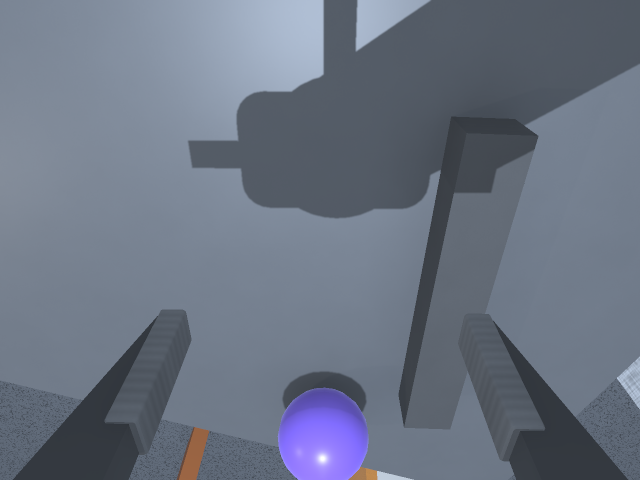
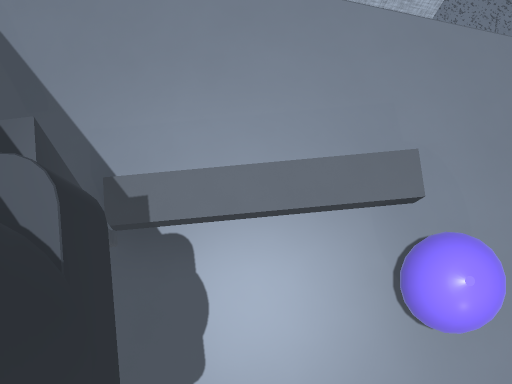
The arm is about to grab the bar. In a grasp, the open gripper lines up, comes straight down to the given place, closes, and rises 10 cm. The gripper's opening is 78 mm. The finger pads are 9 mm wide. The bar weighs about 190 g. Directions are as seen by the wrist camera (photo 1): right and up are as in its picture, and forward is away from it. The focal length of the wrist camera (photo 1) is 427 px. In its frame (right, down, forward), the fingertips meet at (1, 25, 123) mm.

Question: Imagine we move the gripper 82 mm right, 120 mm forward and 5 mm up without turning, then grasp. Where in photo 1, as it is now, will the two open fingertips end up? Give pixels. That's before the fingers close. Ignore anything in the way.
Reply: (397, 273) and (535, 275)

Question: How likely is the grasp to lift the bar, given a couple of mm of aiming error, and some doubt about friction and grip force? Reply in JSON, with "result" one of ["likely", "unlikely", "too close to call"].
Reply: {"result": "too close to call"}

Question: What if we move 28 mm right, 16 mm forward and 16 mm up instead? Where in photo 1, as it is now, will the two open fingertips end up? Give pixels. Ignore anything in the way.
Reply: (289, 265) and (530, 268)

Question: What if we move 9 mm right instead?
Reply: (221, 326) and (493, 330)
